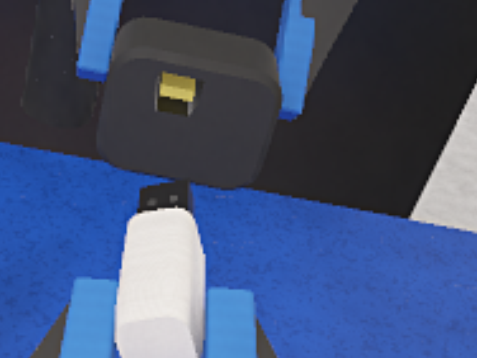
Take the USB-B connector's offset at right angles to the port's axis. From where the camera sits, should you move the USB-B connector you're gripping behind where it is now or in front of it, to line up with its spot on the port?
In front
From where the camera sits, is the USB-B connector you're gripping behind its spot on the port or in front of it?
Behind
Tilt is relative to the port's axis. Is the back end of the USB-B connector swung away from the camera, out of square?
No
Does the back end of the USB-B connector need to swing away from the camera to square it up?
Yes
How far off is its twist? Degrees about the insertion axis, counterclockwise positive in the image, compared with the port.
+25.6
